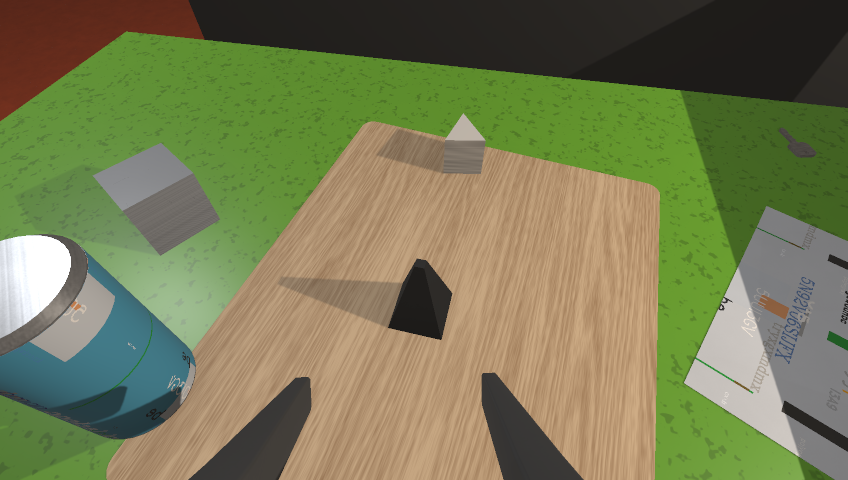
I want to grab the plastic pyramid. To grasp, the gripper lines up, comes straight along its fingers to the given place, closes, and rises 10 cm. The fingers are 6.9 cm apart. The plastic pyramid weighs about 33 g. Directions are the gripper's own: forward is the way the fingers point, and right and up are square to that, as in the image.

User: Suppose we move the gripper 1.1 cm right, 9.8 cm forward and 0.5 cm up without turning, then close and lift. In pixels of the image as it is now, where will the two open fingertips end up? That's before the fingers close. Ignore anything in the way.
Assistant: (367, 310) and (475, 308)

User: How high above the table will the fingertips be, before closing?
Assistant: 3.8 cm

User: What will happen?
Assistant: The fingers miss it, and close on air.

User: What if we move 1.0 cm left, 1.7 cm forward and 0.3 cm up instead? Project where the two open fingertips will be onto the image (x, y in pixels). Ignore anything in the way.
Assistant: (297, 368) and (452, 364)

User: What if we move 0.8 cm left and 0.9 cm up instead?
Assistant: (288, 370) and (460, 366)
